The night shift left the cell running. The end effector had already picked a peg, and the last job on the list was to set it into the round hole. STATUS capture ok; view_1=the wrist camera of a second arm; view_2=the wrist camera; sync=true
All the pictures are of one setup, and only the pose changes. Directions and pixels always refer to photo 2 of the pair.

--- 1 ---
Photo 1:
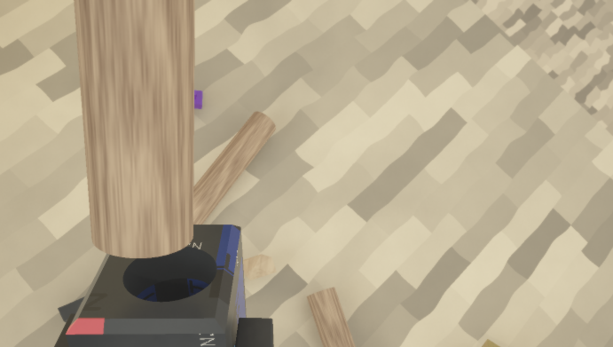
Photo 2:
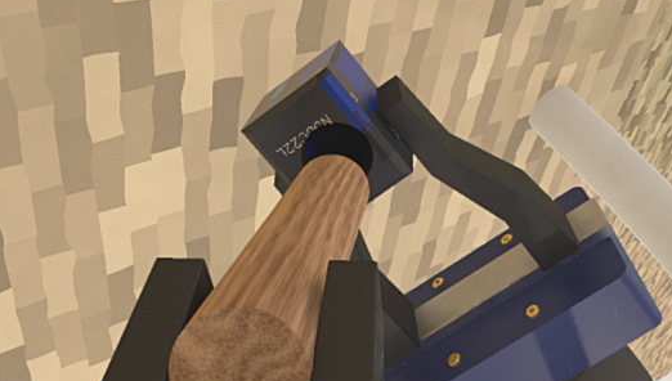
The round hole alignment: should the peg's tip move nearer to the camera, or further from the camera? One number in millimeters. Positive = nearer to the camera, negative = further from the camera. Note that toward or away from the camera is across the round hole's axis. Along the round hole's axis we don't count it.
5.4
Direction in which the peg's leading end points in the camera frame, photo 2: [-0.01, -0.15, 0.99]

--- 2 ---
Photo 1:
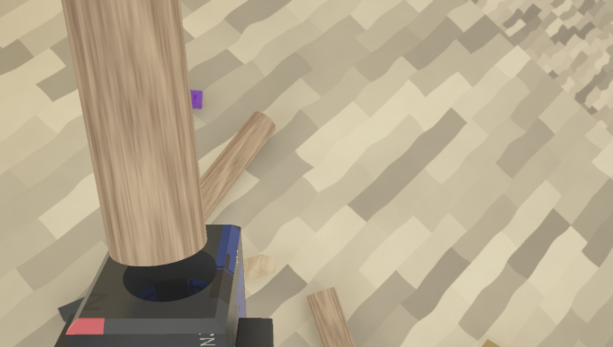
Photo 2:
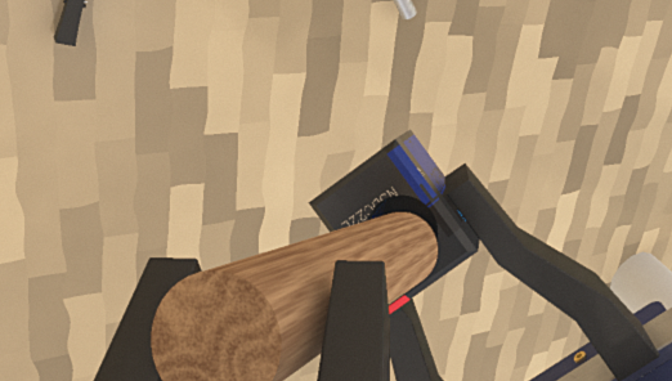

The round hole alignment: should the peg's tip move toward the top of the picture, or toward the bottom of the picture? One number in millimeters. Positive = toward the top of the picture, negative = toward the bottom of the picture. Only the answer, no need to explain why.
3.1
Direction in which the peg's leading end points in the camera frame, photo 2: [0.20, 0.04, 0.98]
